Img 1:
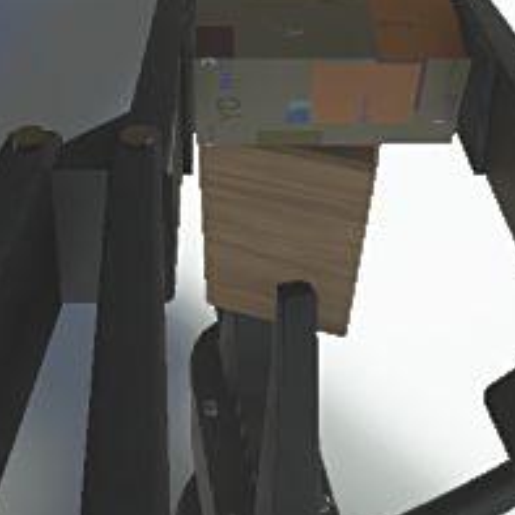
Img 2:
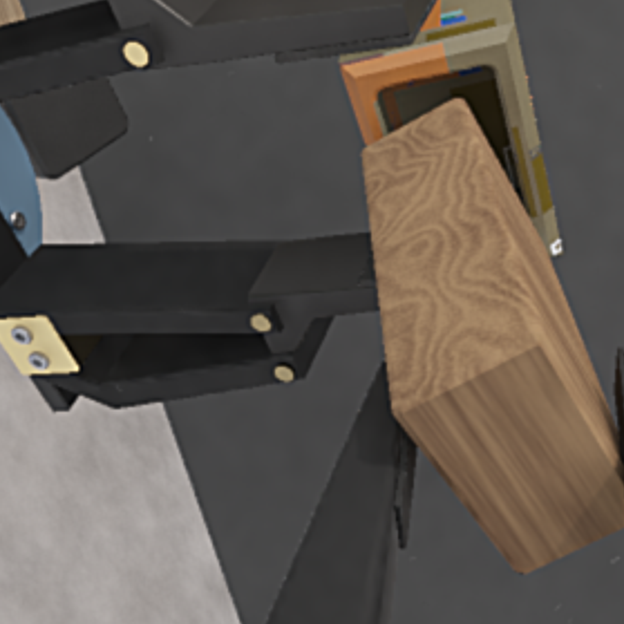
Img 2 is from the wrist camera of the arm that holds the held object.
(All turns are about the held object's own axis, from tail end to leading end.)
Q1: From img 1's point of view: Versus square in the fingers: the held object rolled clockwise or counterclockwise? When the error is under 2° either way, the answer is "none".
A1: clockwise
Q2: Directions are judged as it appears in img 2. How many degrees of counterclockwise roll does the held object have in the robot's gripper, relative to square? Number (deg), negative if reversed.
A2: 26
